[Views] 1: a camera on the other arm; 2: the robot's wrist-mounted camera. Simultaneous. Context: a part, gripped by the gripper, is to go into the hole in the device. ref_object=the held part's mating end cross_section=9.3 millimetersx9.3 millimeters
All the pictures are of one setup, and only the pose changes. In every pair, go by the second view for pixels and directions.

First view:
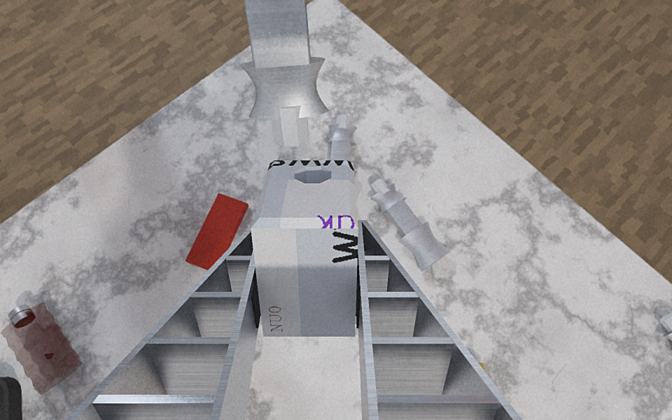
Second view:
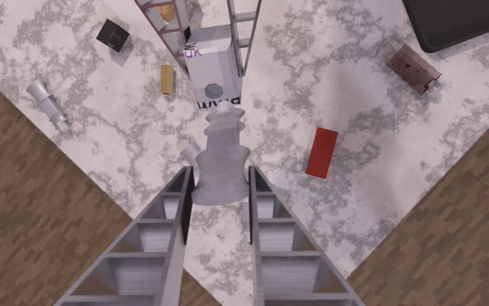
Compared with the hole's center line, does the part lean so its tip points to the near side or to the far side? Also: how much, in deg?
far side, 3°
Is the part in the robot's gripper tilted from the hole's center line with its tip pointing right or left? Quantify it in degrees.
left, 2°
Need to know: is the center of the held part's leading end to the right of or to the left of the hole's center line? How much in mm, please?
right, 7.9 mm

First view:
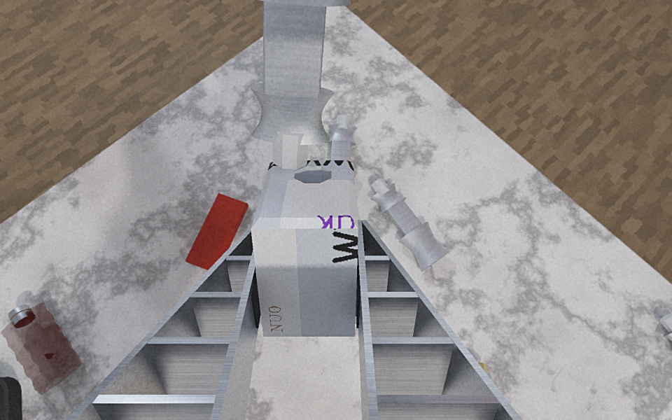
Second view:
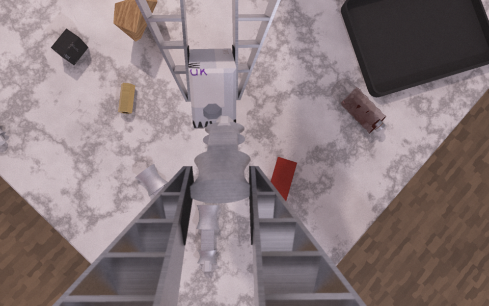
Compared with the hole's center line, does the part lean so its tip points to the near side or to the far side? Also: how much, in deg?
far side, 7°
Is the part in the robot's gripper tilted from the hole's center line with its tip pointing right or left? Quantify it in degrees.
right, 5°
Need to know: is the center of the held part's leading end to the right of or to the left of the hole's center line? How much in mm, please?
right, 6.1 mm

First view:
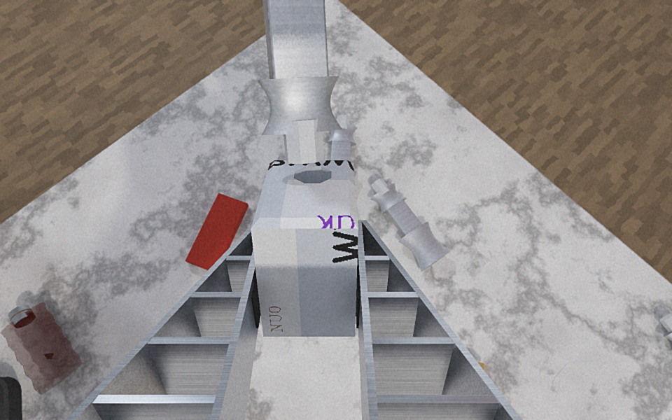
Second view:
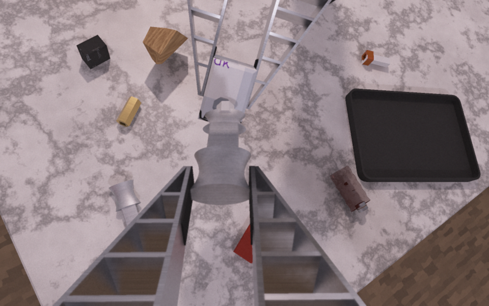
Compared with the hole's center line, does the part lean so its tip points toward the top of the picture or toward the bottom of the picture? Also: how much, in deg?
up, 17°
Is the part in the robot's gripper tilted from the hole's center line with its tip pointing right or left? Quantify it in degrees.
right, 2°
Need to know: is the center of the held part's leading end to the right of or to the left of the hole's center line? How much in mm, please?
right, 2.0 mm

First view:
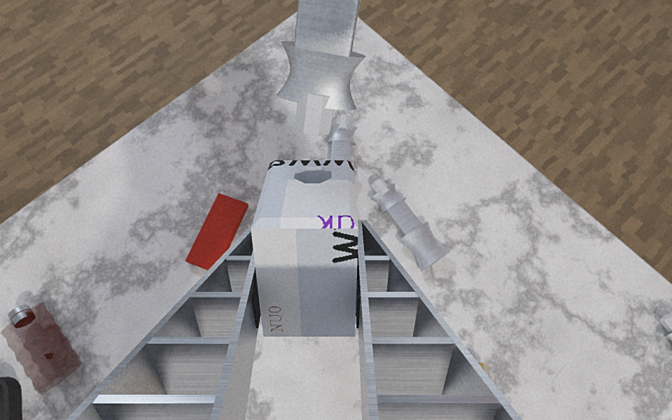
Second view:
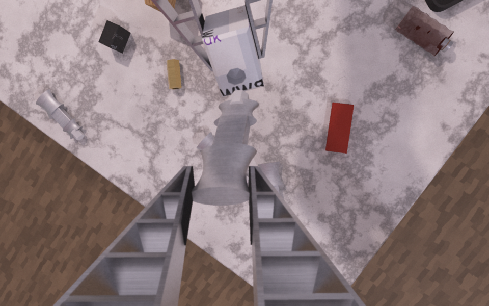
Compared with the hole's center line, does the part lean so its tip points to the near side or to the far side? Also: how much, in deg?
near side, 2°
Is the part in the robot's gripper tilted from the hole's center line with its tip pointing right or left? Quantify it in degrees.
right, 8°
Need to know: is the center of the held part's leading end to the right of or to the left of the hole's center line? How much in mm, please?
right, 1.6 mm

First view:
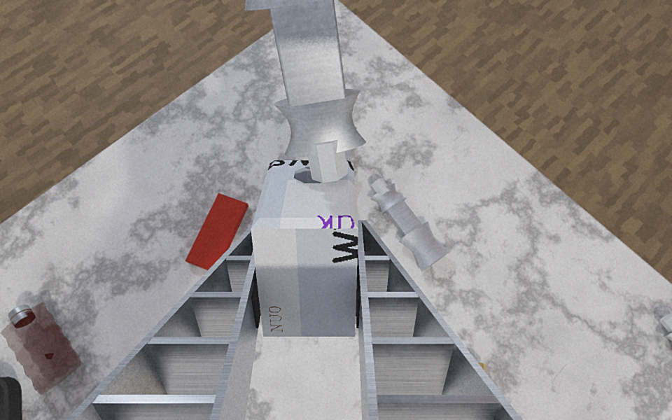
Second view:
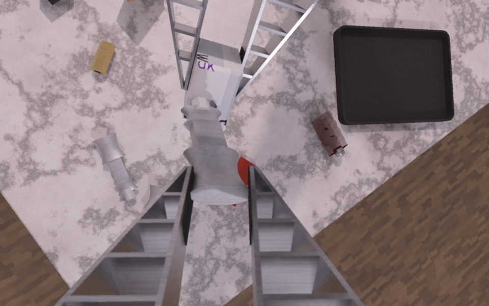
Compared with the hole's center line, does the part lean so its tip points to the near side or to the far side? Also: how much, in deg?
near side, 1°
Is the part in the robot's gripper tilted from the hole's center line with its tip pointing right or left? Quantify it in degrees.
left, 8°
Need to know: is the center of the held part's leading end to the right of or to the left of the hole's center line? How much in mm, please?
left, 4.0 mm

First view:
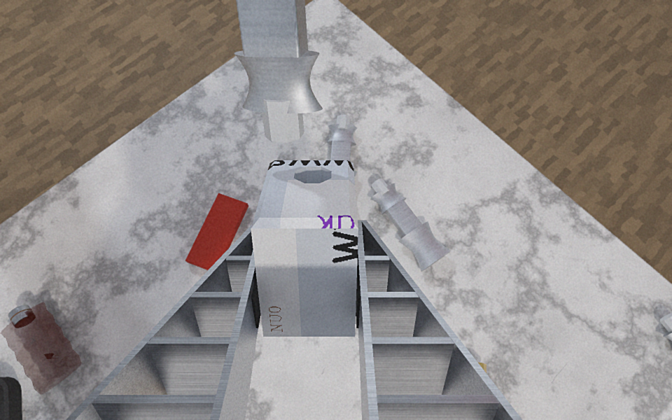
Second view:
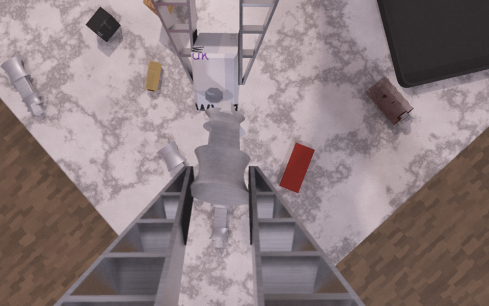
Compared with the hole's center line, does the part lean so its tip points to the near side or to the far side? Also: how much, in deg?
far side, 1°
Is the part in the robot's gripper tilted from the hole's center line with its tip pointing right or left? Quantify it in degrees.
left, 2°
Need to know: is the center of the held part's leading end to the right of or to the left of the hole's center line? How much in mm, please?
right, 7.4 mm
